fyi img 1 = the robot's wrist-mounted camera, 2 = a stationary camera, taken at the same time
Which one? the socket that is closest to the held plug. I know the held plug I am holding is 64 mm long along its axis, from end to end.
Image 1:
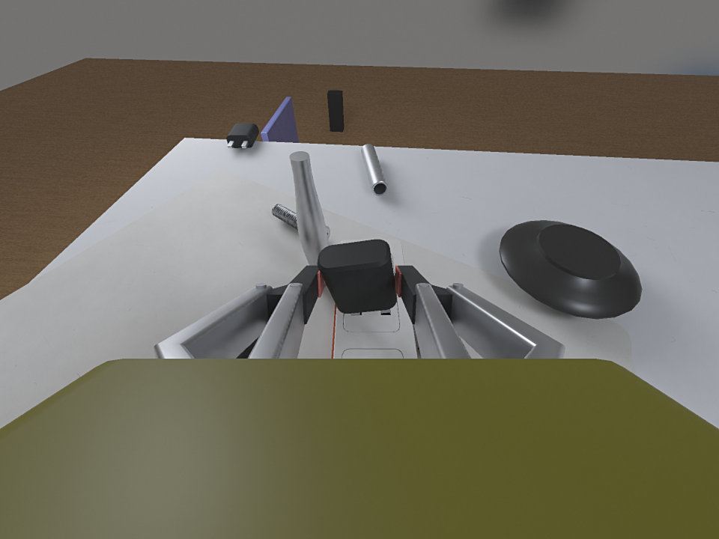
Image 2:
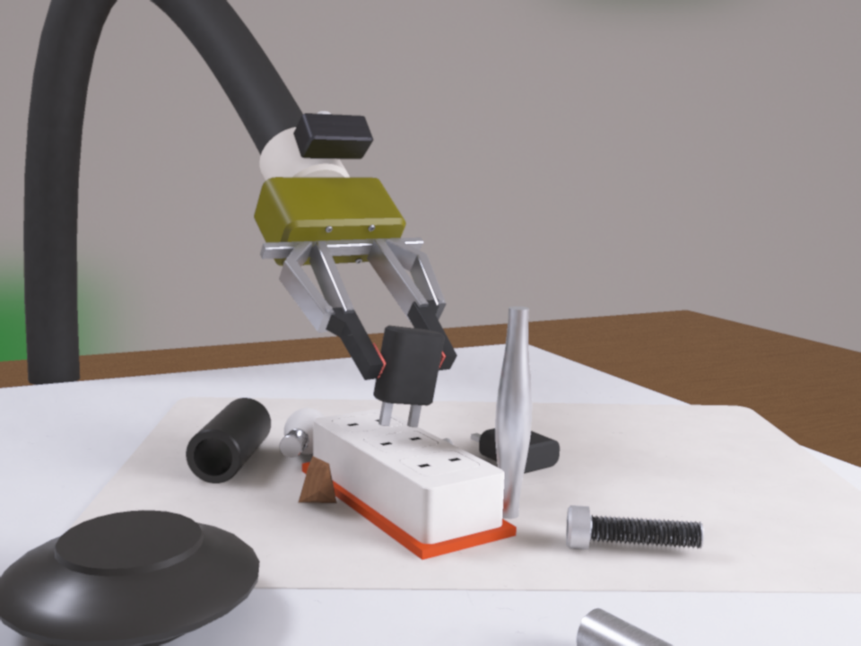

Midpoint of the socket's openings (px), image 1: [371, 312]
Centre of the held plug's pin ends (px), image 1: [370, 312]
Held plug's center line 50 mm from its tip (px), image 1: [357, 269]
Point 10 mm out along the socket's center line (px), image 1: [371, 305]
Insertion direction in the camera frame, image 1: [0.00, 0.64, 0.77]
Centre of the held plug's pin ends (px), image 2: [398, 426]
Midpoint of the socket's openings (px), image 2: [400, 441]
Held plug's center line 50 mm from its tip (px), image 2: [411, 350]
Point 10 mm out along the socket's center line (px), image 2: [401, 426]
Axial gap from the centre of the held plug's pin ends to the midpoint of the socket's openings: 8.6 mm
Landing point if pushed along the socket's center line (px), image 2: [397, 438]
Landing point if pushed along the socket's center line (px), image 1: [370, 318]
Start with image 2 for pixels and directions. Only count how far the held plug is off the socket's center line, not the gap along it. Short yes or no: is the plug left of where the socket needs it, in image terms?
Yes
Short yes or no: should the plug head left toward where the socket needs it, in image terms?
No
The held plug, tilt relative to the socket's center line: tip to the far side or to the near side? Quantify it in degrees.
Near side, 6 degrees
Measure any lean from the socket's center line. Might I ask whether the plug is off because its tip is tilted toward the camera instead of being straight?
Yes
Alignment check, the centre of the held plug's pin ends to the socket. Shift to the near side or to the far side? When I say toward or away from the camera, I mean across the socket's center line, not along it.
Near side
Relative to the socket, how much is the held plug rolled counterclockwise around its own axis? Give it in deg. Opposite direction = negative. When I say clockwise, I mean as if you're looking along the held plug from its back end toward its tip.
0
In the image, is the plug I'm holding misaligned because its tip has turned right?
No
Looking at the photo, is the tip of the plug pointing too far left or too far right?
It's pointing too far left.
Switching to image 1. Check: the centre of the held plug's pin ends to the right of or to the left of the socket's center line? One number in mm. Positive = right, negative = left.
-0.3
